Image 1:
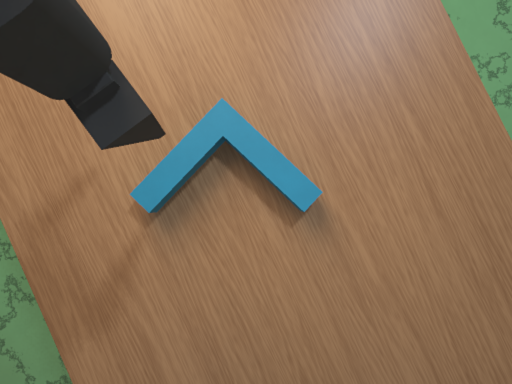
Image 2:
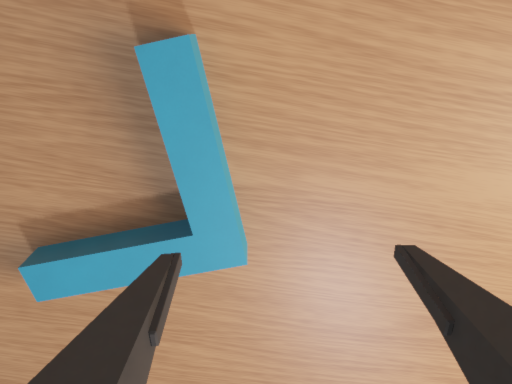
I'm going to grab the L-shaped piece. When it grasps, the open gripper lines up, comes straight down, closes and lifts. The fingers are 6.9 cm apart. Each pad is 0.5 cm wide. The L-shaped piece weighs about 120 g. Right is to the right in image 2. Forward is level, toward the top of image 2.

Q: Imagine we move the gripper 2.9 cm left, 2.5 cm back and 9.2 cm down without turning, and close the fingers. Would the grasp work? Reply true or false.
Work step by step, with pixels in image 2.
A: Open fingertips: (161, 203) and (280, 199)
Their height above the table: 0.6 cm
Way in: clear.
The fingers overlap it by 1.6 cm from their tips.
Width at the pads: 2.5 cm
Once gripped, the pads press on it about 10° from head-on.
Weight: about 120 g
Center of mass: (160, 209), 2.9 cm horizontally from the middle of where it's gripped
The pads can hold that.
Answer: true

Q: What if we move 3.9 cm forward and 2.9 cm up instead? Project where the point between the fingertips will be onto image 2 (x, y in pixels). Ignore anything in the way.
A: (308, 177)

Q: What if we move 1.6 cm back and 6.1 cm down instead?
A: (274, 212)

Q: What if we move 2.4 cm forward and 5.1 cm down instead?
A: (278, 139)

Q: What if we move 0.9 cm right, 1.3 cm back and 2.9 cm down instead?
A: (301, 241)
